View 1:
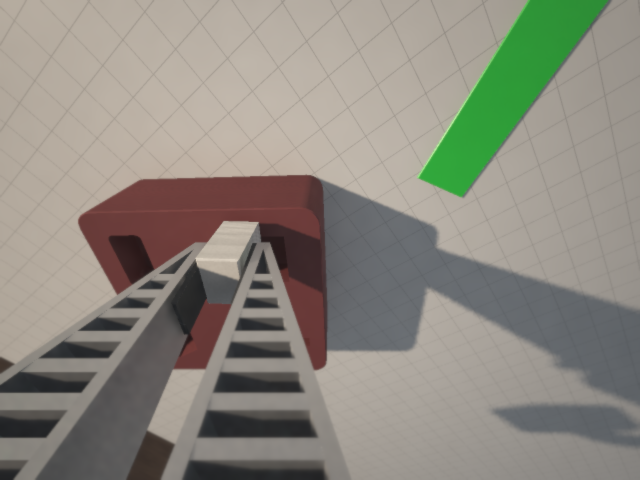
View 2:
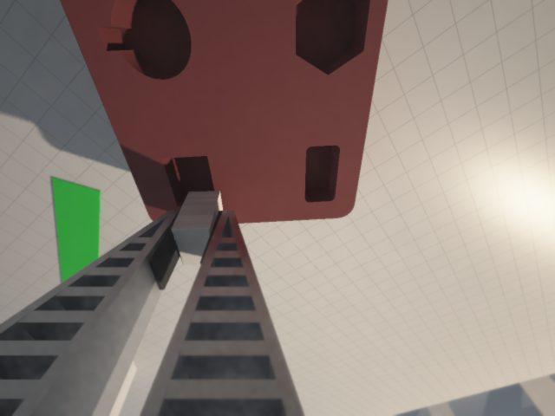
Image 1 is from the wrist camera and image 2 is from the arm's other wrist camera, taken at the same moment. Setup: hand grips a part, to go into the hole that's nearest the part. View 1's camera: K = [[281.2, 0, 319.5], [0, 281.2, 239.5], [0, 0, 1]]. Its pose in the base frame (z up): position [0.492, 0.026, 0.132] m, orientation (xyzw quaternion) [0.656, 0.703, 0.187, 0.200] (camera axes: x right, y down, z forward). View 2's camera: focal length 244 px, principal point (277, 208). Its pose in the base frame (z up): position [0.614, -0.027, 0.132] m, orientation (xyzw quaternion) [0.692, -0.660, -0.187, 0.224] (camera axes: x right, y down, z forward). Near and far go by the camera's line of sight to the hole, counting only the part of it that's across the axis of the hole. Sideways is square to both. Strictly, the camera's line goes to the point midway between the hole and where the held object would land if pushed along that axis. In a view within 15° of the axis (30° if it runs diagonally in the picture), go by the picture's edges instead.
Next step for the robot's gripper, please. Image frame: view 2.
Turn the part 2° counterclockwise, as seen from its back end. Move the part 10.8 mm left and 6.8 mm towards the camera. Then slide it straight in.
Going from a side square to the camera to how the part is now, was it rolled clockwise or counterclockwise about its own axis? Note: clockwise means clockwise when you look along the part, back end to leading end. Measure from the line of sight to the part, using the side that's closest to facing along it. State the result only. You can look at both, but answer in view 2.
counterclockwise
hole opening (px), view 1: (265, 260)
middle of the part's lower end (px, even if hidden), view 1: (244, 241)
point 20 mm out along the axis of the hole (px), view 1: (253, 293)
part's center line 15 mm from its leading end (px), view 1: (232, 264)
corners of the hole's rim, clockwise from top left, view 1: (238, 237), (283, 236), (289, 281), (248, 282)
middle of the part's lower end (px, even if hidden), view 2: (208, 208)
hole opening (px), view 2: (191, 182)
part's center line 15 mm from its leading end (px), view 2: (201, 229)
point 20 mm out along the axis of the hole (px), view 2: (177, 208)
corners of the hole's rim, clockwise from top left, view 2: (161, 158), (207, 155), (217, 204), (177, 206)
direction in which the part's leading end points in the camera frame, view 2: [-0.05, -0.57, 0.82]
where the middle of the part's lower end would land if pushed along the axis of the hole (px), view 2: (209, 204)
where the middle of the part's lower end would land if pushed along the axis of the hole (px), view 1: (246, 237)
